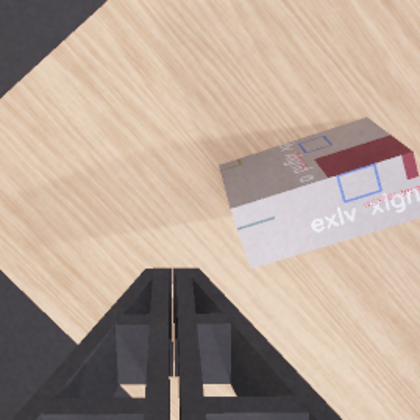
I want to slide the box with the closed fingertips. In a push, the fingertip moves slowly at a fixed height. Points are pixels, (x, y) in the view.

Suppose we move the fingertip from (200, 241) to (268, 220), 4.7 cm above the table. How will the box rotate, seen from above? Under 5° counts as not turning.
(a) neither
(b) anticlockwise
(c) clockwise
a
